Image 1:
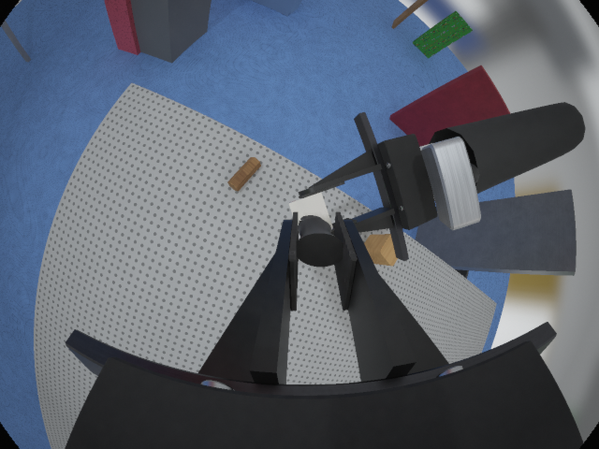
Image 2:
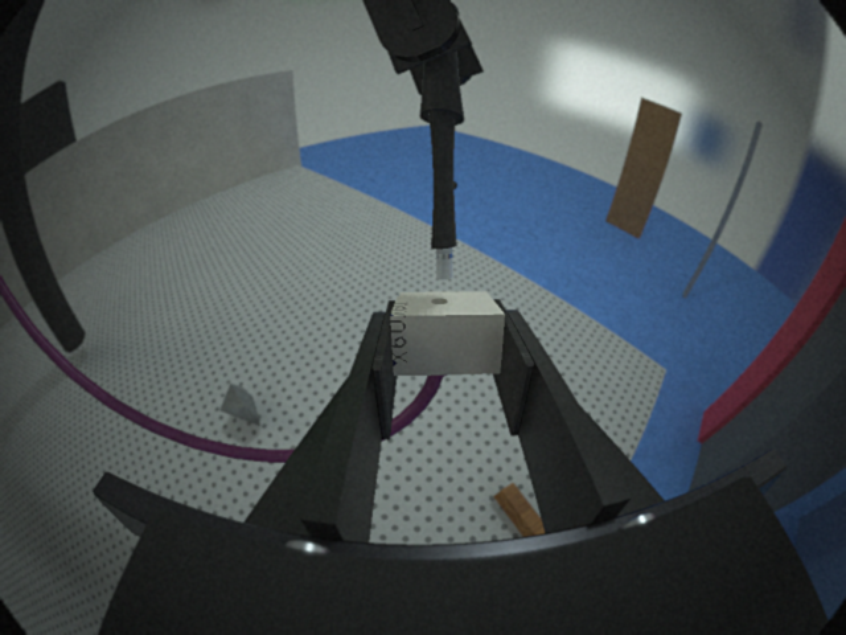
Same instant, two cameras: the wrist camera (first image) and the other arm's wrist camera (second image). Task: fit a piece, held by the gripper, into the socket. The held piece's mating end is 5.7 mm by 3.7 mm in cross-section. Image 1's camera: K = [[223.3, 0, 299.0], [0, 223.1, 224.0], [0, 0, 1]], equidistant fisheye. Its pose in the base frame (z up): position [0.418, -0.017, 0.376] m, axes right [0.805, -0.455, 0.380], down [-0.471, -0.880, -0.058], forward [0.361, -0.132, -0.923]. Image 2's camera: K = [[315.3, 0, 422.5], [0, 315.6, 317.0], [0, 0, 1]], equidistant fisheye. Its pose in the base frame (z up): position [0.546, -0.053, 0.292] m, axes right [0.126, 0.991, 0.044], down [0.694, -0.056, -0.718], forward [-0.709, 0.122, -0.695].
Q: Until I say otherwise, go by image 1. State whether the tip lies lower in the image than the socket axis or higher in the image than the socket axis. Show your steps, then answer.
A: Tip at (311,217), socket at (311,218)
Gap along the axis ≈ 6.5 mm
Pushed straight in, it lands at (310,216)
Its miss has a component of 2.0 px toward the top of the picture
Scale that way ≈ 1.42 px/mm
Offset = 2.0 / 1.42 = 1.4 mm
=> Higher
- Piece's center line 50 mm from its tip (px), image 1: (315,232)
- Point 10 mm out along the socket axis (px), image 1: (311,220)
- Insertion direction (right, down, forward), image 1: [0.02, -0.16, 0.99]
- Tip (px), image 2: (444,278)
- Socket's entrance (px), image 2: (439,301)
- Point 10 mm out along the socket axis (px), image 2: (439,265)
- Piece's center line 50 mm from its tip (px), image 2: (441,95)
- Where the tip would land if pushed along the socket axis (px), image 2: (444,301)
